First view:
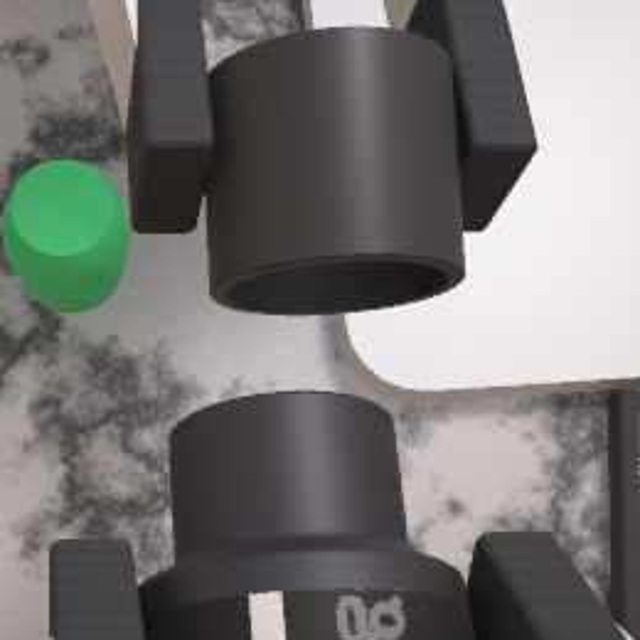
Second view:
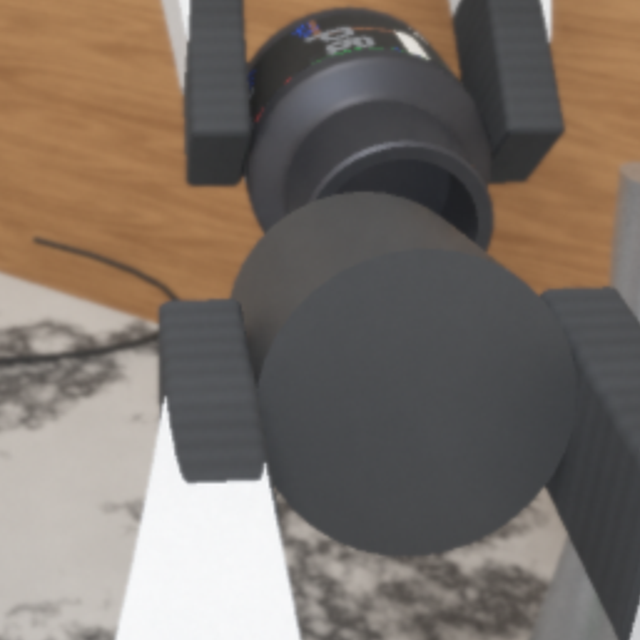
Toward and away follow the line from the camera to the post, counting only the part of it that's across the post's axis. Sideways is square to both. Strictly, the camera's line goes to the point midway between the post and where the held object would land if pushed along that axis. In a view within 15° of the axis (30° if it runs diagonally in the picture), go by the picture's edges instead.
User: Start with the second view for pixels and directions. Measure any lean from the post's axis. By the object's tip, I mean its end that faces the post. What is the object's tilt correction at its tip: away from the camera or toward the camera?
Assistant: The tip needs 12° toward the camera.

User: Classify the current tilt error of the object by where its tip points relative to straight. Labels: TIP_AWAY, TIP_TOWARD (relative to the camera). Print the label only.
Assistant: TIP_AWAY

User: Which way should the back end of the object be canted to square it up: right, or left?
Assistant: It should be canted left.

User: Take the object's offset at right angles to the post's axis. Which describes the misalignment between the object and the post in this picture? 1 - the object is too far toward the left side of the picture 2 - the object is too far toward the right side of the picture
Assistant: 1
